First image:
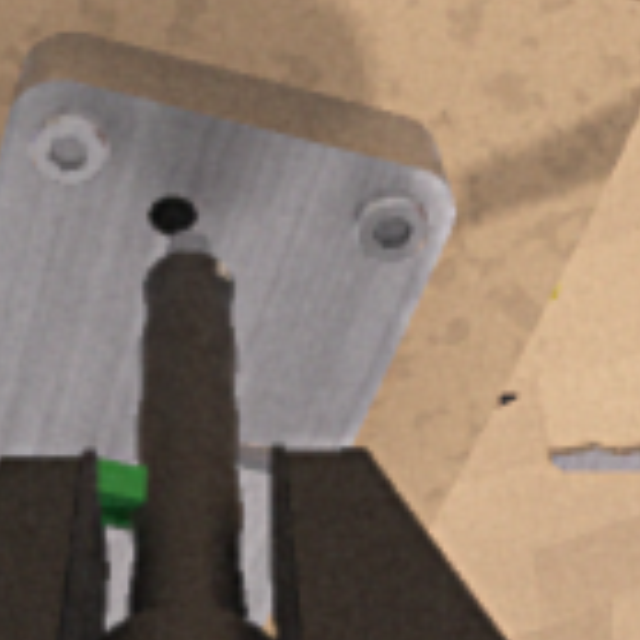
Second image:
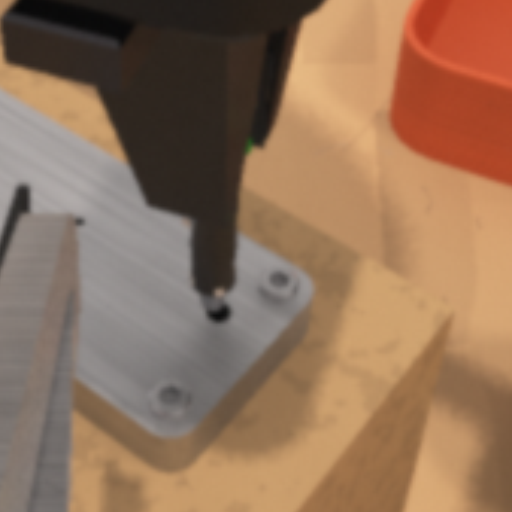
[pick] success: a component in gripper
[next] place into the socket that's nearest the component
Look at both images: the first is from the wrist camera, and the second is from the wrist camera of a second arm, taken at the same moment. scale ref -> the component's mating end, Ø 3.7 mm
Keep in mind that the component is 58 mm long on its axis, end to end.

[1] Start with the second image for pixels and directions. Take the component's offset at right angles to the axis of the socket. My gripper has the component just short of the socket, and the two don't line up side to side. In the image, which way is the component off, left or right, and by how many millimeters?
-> Left, 1.1 mm
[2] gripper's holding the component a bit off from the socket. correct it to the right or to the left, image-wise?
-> to the right
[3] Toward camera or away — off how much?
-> 1.1 mm toward the camera.
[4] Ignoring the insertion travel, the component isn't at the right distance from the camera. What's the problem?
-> It's too close to the camera.
